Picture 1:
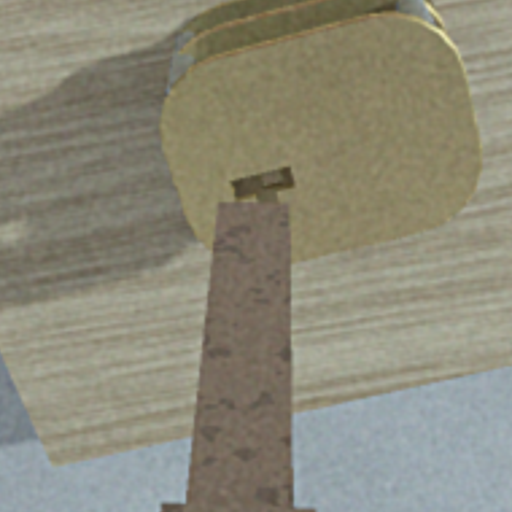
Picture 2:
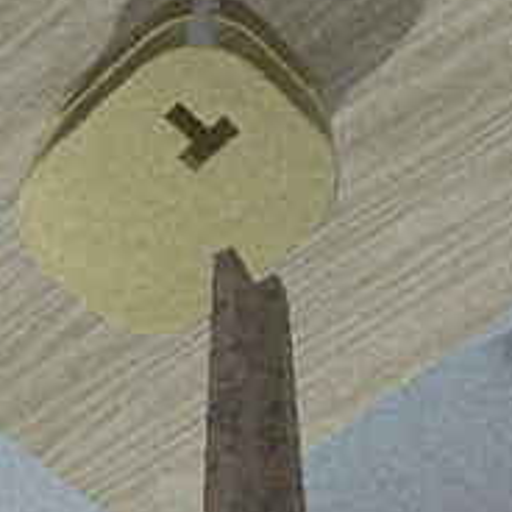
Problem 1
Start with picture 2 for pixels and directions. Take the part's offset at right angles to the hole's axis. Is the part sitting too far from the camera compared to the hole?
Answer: Yes

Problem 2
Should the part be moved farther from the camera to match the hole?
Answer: No

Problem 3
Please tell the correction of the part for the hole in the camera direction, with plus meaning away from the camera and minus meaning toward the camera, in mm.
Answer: -8.1 mm

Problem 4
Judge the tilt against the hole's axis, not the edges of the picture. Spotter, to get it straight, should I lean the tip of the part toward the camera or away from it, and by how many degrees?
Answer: Toward the camera, 2.8°

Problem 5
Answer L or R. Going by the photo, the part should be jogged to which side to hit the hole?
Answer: L

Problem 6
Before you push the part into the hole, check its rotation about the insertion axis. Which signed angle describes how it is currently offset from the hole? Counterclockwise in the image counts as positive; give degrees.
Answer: -16.6°

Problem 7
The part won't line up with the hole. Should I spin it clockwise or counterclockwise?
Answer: Spin it 16.6° counterclockwise.

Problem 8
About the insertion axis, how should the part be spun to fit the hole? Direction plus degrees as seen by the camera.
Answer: CCW 16.6°
